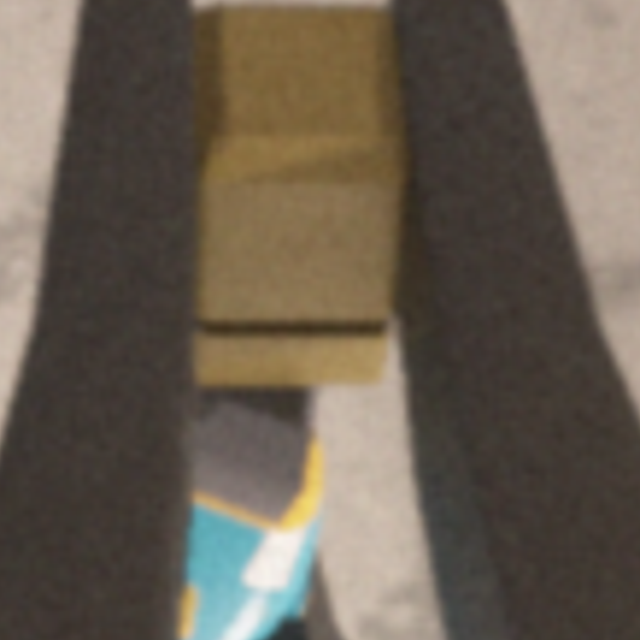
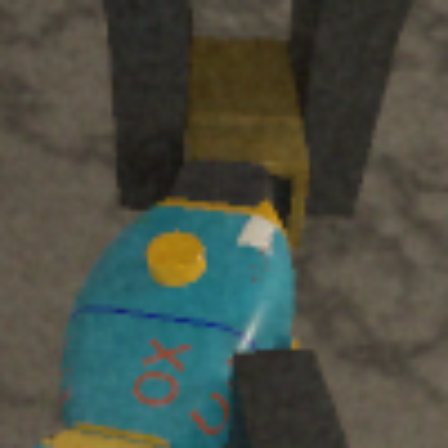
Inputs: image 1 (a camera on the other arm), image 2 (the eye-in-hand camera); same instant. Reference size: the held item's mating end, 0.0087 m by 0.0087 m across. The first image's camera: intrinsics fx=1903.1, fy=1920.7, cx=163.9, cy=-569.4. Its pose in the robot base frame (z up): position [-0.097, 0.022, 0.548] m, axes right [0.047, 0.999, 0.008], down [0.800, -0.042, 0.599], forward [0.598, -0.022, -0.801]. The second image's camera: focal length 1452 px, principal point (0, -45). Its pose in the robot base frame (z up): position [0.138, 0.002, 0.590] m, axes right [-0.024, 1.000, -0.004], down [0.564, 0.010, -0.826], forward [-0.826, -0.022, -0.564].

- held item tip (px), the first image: (270, 377)
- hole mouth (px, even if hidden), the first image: (283, 297)
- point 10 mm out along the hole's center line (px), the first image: (278, 377)
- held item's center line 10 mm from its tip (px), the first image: (218, 452)
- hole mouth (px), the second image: (245, 208)
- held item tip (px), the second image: (239, 181)
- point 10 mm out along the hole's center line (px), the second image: (252, 277)
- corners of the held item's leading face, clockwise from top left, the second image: (211, 158), (261, 163), (267, 204), (217, 199)
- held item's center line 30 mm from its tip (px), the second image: (149, 393)
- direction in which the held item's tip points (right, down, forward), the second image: [0.39, -0.50, 0.77]
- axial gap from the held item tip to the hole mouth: 1 mm
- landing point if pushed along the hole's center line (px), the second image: (238, 173)
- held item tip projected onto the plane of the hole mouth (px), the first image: (271, 367)
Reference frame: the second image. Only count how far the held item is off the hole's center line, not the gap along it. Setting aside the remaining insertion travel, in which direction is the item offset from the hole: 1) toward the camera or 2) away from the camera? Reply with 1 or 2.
1
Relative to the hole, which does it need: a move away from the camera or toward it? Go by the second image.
away
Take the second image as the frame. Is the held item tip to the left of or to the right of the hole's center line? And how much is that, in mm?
0 mm
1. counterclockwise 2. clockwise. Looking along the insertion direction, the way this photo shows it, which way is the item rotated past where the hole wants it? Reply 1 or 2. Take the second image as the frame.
1
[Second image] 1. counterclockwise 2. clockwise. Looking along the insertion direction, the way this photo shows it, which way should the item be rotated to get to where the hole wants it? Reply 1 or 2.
2
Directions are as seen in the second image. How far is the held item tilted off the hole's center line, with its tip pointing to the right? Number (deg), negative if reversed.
19
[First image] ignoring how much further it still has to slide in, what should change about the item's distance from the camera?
make it farther
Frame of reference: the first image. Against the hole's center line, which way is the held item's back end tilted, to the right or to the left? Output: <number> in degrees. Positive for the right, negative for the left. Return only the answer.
-19
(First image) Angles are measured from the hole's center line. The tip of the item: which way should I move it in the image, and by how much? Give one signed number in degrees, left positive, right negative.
19°
